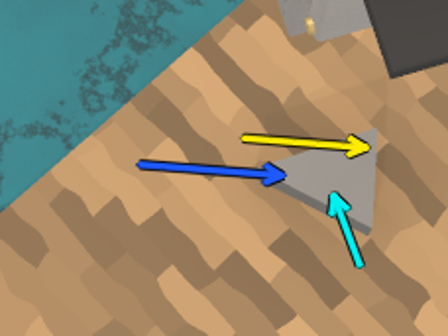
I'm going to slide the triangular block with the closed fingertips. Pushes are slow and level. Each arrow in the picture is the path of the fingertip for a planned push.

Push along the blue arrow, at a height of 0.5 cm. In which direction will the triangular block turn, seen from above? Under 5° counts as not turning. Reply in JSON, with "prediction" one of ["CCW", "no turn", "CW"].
{"prediction": "no turn"}
